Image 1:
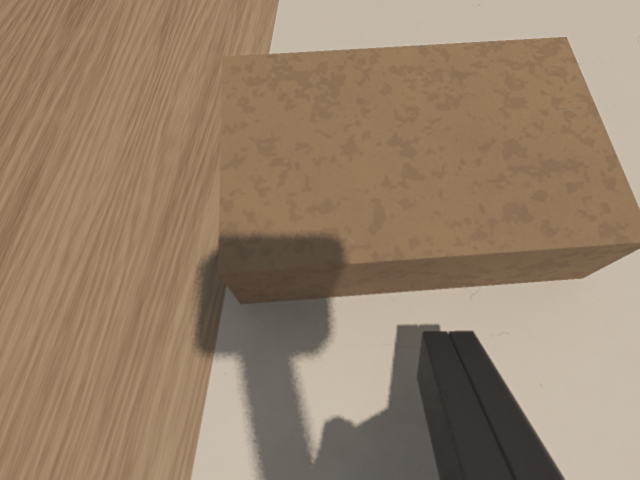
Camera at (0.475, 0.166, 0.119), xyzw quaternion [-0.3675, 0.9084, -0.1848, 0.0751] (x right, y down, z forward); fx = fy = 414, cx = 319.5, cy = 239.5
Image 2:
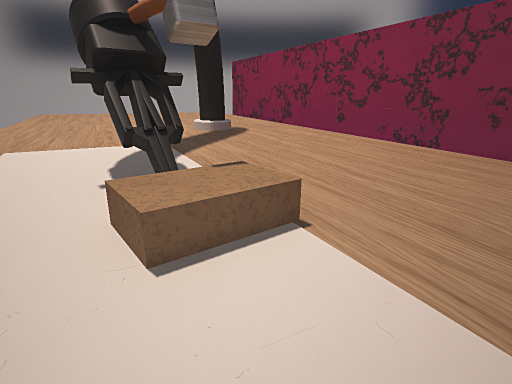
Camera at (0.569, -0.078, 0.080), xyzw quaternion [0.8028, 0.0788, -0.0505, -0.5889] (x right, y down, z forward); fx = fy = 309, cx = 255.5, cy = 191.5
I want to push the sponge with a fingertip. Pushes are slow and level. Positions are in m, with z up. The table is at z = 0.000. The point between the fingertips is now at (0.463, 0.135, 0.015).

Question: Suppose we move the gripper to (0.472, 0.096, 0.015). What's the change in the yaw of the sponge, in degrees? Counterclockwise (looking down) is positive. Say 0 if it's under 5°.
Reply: 16

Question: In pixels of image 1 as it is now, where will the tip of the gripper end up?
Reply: (502, 227)

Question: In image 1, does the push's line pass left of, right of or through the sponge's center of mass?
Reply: Right of it

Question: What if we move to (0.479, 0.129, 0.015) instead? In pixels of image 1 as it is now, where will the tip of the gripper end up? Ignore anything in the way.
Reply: (407, 292)

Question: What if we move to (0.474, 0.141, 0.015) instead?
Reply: (392, 341)
